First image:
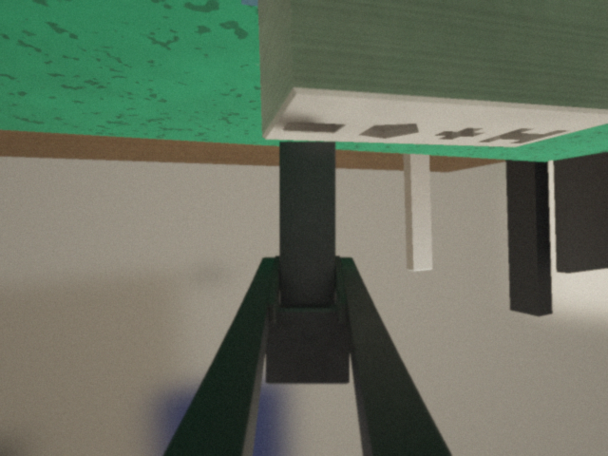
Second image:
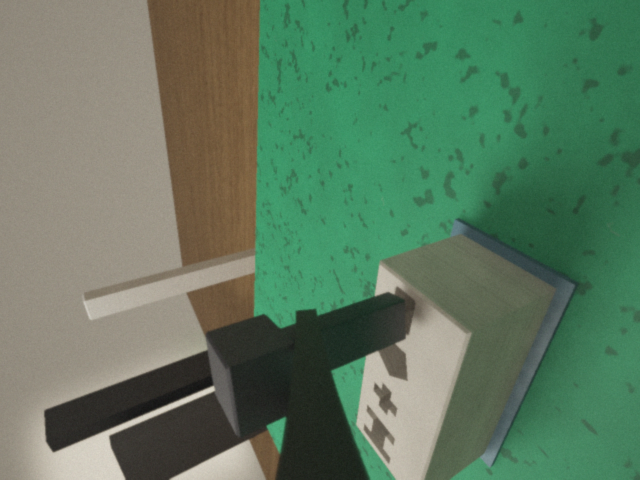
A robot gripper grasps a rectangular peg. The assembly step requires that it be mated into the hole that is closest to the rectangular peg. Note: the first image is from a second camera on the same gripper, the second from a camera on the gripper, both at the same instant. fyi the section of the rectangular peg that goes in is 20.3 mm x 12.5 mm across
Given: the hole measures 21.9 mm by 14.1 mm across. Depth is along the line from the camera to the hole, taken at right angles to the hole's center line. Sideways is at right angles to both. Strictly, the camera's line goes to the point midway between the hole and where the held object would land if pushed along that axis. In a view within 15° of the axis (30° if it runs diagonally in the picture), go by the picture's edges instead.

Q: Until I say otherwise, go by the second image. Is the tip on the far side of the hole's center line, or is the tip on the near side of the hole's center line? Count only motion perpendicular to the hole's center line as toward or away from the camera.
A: near side

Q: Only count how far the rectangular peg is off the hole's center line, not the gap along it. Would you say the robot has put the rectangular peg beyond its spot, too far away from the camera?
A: No

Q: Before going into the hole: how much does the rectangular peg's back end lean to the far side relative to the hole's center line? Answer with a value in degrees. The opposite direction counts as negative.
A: -1

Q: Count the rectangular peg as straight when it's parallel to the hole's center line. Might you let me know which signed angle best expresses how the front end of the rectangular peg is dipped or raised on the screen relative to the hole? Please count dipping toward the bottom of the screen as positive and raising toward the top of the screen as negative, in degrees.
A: +2°

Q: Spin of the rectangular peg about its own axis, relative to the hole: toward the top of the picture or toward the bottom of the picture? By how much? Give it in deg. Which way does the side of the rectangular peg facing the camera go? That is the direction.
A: up, 16 degrees

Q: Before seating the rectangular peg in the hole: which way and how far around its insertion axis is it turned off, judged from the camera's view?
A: counterclockwise 16°
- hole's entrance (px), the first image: (312, 128)
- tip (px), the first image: (307, 145)
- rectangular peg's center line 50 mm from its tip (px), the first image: (307, 278)
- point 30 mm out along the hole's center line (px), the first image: (315, 205)
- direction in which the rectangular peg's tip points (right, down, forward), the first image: [0.00, -1.00, -0.01]
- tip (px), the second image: (396, 315)
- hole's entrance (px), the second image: (401, 310)
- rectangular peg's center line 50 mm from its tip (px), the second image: (302, 351)
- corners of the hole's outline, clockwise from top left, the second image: (395, 285), (415, 301), (408, 336), (389, 319)
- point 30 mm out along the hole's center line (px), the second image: (351, 331)
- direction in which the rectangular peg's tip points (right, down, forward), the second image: [0.86, -0.20, 0.48]
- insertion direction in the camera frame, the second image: [0.85, -0.23, 0.47]
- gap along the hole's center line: 7.5 mm
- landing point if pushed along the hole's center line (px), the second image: (408, 310)
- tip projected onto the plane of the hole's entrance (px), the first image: (306, 125)
